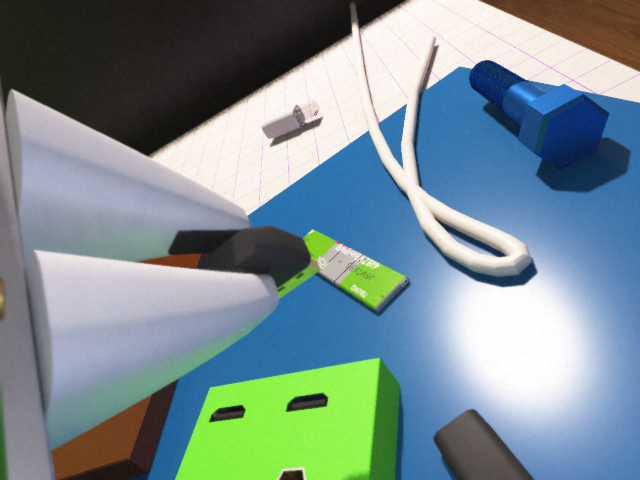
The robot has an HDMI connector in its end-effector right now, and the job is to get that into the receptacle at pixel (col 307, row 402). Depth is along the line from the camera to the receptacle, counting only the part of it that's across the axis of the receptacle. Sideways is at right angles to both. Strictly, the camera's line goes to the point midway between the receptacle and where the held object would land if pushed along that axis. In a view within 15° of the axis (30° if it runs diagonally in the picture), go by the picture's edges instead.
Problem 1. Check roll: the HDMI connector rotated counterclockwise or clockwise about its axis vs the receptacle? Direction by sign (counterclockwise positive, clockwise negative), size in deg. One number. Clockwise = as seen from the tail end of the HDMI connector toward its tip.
+18
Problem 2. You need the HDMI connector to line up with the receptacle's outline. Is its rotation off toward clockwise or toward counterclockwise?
It's off toward counterclockwise.
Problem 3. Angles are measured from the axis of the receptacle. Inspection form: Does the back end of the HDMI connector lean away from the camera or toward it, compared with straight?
The back end leans 25° toward the camera.
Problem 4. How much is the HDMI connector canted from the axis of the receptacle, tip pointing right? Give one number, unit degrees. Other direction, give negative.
+22
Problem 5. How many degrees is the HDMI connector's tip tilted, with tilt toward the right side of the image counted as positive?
22°
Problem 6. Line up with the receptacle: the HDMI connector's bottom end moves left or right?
left
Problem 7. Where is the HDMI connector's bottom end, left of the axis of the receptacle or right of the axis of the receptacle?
right
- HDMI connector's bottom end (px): (296, 277)
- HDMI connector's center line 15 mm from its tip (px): (259, 267)
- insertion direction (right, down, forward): [0.48, 0.70, 0.52]
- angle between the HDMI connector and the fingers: 24°
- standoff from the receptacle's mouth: 39 mm
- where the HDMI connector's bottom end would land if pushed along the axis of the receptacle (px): (364, 364)
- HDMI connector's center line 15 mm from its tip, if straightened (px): (264, 235)
